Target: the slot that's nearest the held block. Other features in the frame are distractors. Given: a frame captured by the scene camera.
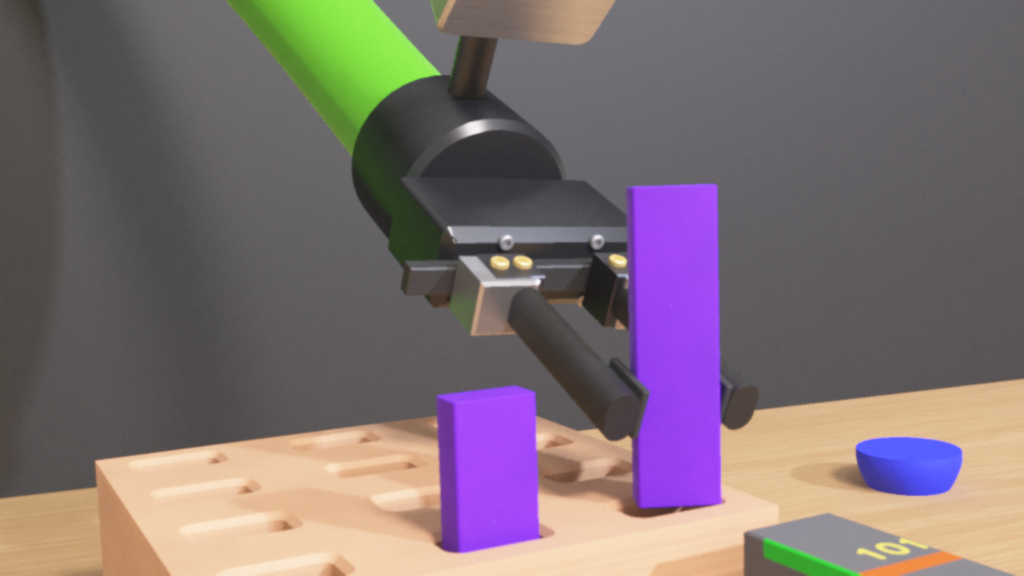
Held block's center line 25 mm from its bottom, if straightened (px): (674, 413)
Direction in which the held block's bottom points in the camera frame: [0.03, 0.99, 0.10]
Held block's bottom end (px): (676, 500)
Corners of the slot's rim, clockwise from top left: (608, 503), (690, 488), (723, 501), (639, 517)
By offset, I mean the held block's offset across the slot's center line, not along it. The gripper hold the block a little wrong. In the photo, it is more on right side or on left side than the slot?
Right side
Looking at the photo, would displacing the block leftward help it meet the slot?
Yes
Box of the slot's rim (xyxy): [608, 488, 723, 517]
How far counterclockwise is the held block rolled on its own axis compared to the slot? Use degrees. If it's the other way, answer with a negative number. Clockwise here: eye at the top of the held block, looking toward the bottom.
-24
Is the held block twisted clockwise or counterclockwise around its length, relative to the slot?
Clockwise
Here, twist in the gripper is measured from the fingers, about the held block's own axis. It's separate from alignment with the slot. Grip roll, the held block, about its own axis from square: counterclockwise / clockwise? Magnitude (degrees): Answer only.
24 deg clockwise
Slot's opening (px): (665, 502)
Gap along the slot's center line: 0.2 mm
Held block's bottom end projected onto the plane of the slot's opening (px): (676, 501)
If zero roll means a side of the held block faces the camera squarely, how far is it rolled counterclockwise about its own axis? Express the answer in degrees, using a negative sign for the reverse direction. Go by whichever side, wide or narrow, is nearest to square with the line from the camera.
10
